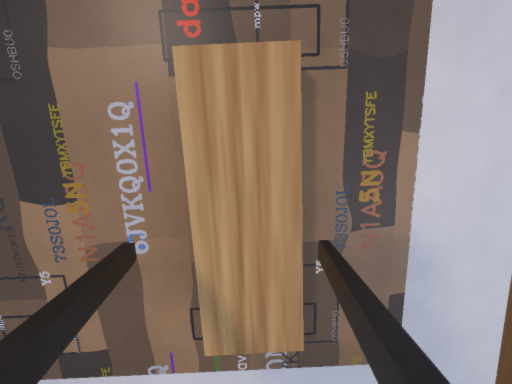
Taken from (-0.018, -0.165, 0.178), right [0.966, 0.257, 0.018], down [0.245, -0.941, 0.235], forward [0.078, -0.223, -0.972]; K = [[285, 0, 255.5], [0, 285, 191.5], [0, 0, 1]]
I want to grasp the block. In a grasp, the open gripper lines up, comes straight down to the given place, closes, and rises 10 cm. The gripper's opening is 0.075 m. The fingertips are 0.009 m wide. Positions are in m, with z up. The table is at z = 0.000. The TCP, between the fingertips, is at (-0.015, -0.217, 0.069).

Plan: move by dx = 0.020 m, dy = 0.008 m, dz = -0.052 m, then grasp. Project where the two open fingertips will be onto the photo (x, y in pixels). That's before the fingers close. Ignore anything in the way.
(206, 206) and (333, 205)

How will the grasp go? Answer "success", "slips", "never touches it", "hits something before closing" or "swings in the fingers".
hits something before closing

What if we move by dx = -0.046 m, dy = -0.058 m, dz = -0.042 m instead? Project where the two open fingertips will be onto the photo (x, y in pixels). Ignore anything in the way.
(69, 290) and (197, 288)

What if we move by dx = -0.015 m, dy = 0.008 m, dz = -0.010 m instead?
(114, 215) and (286, 213)

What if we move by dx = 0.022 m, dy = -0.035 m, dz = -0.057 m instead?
(196, 269) and (314, 267)

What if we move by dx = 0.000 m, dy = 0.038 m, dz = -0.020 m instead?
(167, 155) and (333, 154)

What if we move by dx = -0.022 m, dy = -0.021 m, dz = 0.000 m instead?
(74, 283) and (252, 280)

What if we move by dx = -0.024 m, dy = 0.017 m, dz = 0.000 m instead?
(82, 198) and (273, 197)

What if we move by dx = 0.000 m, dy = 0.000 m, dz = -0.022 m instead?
(153, 231) and (307, 229)
